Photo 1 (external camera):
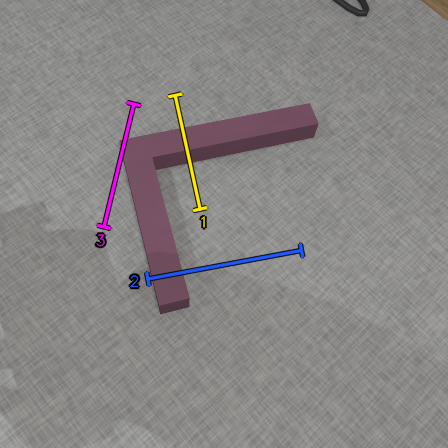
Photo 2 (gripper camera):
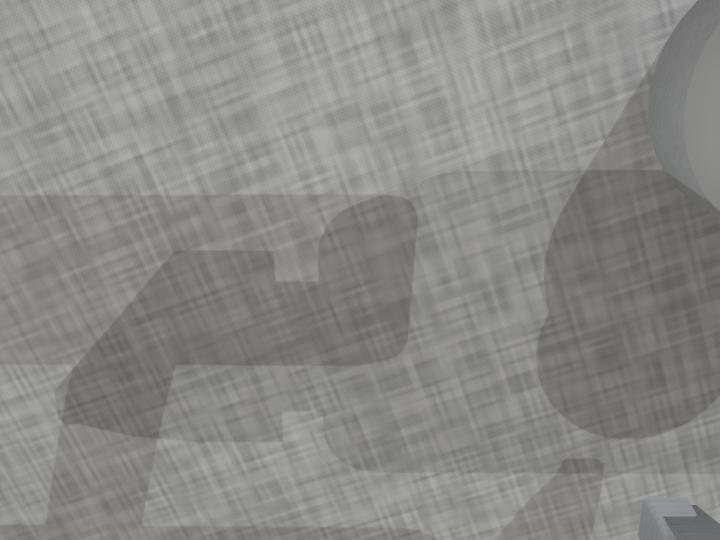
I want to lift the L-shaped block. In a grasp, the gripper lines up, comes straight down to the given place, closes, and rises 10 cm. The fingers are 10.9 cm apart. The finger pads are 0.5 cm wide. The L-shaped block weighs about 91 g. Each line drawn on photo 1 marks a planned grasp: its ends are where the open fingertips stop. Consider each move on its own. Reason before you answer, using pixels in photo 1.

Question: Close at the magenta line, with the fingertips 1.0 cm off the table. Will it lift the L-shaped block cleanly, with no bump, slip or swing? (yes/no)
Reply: Open fingertips: [103, 226] and [133, 104]
Way in: clear.
The fingers overlap it by 0.9 cm from their tips.
They only catch its edge, so the first finger pushes it aside.
Answer: no

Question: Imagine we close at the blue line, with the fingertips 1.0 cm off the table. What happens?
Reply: Open fingertips: [147, 279] and [301, 250]
Way in: clear.
The fingers overlap it by 0.8 cm from their tips.
Width at the pads: 2.3 cm
Once gripped, the pads press on it about 20° from head-on.
Weight: about 91 g
Center of mass: [194, 176], 8.1 cm horizontally from the middle of where it's gripped
That's more twist than the pads can resist.
Answer: It swings in the fingers, since they grip too far from its center of mass.
